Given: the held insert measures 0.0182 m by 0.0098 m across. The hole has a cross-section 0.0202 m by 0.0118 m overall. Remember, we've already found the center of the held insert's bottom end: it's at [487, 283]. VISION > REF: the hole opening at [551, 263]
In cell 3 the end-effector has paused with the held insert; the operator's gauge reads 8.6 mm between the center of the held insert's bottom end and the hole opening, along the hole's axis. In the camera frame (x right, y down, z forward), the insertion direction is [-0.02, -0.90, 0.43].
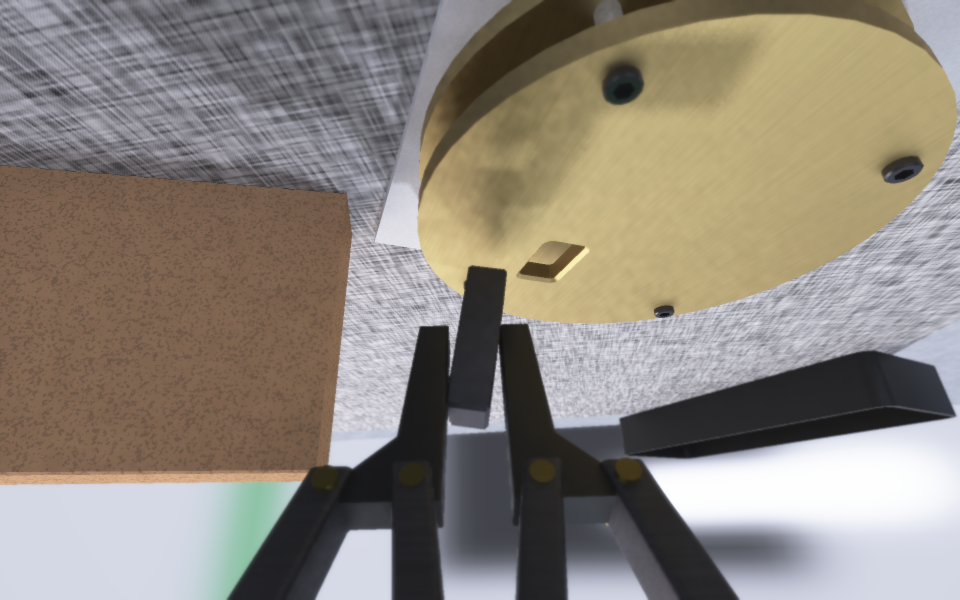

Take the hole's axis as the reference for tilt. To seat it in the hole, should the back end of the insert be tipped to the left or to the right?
right
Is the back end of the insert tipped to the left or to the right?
left
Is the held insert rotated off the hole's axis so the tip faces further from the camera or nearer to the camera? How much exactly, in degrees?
Further, 4°
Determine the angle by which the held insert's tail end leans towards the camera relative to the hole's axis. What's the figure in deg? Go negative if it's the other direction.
4
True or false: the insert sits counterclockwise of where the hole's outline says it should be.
True.
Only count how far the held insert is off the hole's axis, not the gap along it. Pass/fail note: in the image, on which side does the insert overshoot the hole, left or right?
Left
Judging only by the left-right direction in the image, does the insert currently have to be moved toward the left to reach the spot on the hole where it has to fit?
No
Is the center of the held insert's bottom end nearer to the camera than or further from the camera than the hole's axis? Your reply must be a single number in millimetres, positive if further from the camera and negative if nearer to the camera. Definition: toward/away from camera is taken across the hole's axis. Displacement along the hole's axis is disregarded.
-7
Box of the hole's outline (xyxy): [517, 242, 587, 282]
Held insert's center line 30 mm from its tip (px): [471, 392]
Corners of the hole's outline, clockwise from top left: [548, 242], [587, 248], [553, 282], [517, 276]
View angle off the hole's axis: 61°
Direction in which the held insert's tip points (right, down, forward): [0.13, -0.87, 0.47]
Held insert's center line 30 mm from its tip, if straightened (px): [491, 394]
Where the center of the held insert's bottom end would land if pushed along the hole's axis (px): [486, 255]
